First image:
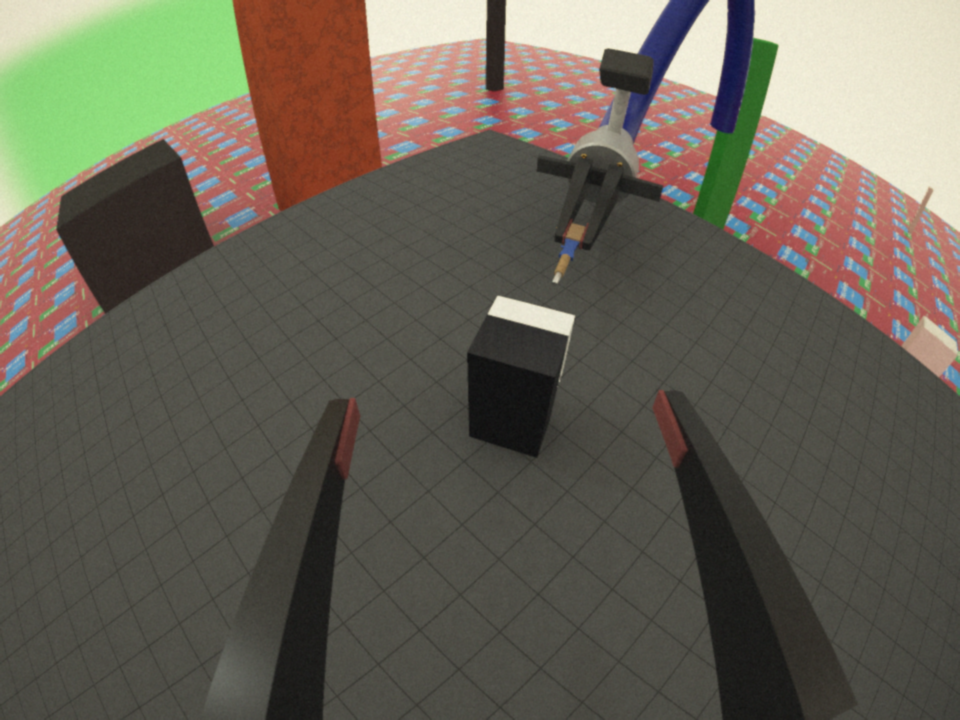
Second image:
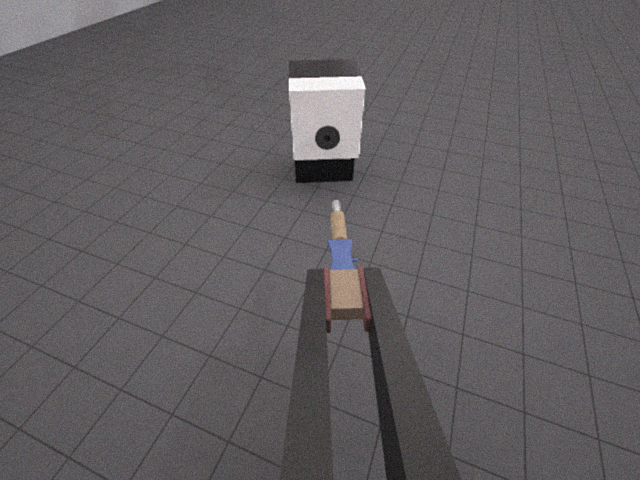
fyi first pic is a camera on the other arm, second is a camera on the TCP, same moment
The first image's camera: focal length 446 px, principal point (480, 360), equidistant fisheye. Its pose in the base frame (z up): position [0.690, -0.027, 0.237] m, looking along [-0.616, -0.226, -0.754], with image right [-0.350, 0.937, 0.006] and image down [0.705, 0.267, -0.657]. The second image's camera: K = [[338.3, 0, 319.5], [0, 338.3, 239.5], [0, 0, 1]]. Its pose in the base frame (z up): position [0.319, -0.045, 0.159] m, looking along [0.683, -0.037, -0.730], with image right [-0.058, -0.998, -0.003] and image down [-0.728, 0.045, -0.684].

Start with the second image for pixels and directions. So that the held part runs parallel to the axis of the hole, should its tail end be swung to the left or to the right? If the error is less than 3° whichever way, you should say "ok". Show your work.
Leading end at (336, 203)
50 mm back along its center line: (343, 275)
If it were straight, that would be at (347, 283)
The difference has a component of 2.8 px to the left
At about 2.47 px/mm, that's 2.8 / 2.47 = 1.1 mm
Its tail end leans asin(1.1 / 50) = 1° that way, so its leading end points to the right
Answer: ok
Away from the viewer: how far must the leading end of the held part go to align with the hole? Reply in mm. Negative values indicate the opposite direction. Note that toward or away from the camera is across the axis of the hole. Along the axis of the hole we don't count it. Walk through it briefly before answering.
The second image: leading end at (336, 203), hole at (327, 138)
The first image: leading end at (554, 284), hole at (531, 340)
Let g be the gap along the axis, d the offset away from the second image's camera, and s the offset to the right in the second image
s ≈ -0.3 mm
In the second image it looks 31.9 mm out along the axis: 0.51 g + 0.86 d = 31.9
In the first image it looks 42.1 mm out along the axis: 0.73 g - 0.68 d - 0.03 s = 42.1
Solving: g = 59.4 mm, d = 1.9 mm
Answer: -1.9
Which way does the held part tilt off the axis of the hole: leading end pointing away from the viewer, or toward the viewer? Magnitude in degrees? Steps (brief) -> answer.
Leading end at (336, 203)
50 mm back along its center line: (343, 275)
If it were straight, that would be at (347, 283)
The difference has a component of 7.5 px toward the viewer
At about 1.46 px/mm, that's 7.5 / 1.46 = 5.1 mm
Its tail end leans asin(5.1 / 50) = 6° that way, so its leading end points away from the viewer
Answer: 6° away
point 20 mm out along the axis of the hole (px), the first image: (540, 318)
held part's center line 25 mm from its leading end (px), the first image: (564, 261)
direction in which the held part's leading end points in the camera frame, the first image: [-0.38, 0.76, -0.53]
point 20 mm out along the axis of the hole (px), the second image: (330, 156)
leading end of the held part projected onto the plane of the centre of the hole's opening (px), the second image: (327, 141)
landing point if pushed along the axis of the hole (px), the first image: (531, 343)
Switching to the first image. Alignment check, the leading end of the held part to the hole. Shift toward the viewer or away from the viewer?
toward
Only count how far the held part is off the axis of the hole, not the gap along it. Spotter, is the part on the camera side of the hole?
No
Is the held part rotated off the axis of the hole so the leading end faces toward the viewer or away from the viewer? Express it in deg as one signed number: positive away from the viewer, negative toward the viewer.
6
